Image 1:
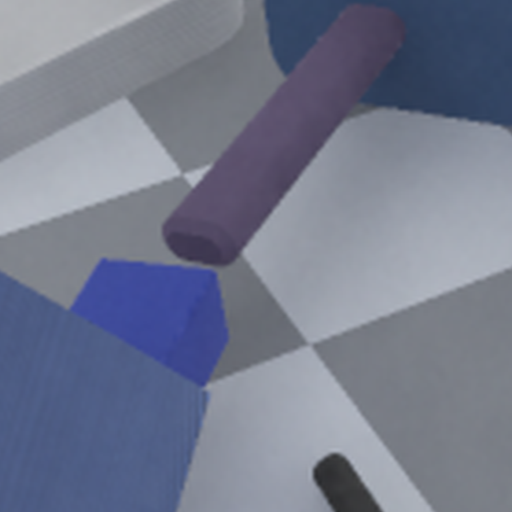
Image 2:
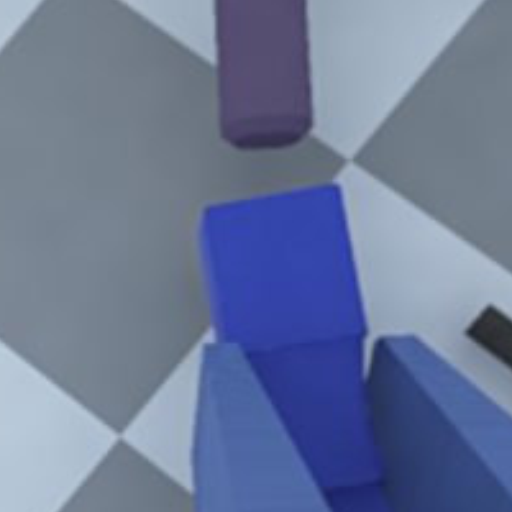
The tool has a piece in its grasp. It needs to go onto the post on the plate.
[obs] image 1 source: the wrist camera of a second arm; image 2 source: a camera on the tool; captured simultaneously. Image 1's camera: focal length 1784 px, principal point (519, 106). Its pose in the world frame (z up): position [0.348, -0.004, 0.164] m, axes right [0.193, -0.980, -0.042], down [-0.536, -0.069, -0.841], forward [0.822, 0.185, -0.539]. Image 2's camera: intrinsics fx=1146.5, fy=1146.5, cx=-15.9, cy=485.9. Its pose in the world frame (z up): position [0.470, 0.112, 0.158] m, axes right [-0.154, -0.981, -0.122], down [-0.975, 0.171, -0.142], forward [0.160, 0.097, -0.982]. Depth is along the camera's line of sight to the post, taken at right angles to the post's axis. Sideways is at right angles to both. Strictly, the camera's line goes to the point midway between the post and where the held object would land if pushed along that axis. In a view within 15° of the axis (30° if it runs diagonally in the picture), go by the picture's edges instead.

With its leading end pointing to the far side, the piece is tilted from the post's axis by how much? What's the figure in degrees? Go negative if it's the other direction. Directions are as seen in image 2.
-3

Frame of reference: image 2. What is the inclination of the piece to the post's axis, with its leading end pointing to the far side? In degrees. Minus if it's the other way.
-3

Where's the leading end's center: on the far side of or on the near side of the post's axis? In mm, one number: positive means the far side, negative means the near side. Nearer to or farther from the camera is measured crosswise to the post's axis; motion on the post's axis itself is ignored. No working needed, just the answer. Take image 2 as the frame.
2

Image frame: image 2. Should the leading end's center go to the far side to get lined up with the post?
no

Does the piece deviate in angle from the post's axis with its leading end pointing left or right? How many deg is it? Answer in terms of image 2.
left, 7°

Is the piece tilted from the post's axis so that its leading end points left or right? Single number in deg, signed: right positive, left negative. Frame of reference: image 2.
-7

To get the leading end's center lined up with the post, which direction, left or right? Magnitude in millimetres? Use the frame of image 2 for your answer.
right, 1 mm
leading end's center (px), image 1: (165, 299)
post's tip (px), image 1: (193, 248)
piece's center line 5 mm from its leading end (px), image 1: (151, 323)
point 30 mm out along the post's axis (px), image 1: (79, 389)
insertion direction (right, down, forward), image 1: [0.33, -0.52, 0.79]
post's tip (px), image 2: (267, 140)
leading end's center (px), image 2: (265, 211)
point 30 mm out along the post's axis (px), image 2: (279, 372)
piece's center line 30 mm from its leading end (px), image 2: (307, 441)
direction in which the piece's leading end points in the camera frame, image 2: [-0.14, -0.98, 0.12]
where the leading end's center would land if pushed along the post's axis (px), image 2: (262, 149)
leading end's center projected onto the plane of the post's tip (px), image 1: (194, 262)
